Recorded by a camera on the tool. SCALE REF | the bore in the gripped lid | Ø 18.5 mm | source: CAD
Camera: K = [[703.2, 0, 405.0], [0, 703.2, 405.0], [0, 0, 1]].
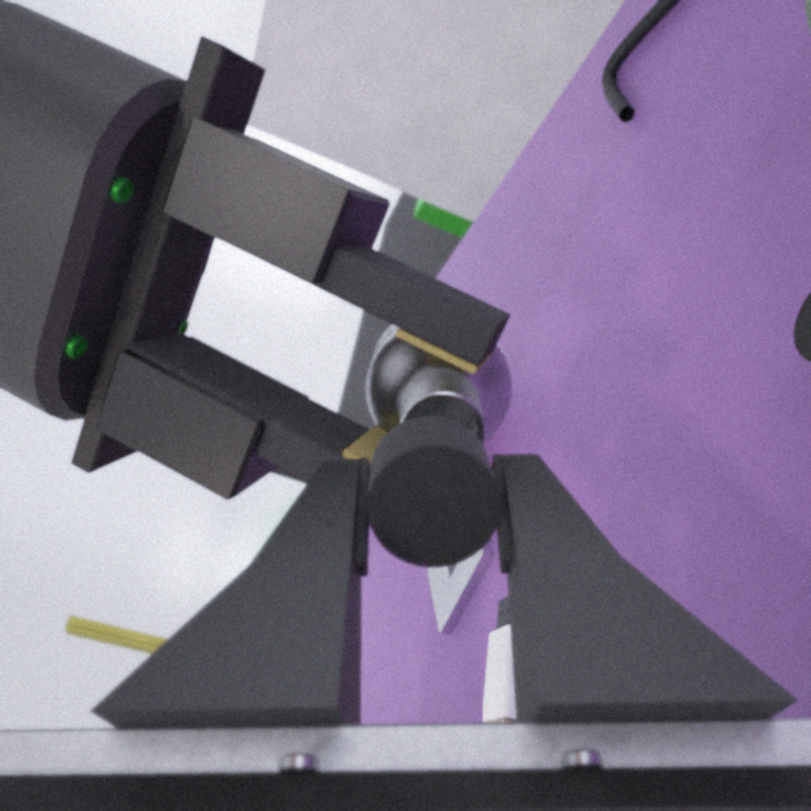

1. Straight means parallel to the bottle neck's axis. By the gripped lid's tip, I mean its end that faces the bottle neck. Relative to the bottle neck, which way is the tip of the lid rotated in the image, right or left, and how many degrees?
Left, 2.3 degrees
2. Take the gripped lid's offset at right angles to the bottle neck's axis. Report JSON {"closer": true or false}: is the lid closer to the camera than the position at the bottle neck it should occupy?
{"closer": false}
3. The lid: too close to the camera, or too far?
Too far
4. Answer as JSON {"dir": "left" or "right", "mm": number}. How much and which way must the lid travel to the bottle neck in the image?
{"dir": "right", "mm": 3}
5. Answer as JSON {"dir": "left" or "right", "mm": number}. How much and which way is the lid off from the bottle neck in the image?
{"dir": "left", "mm": 3}
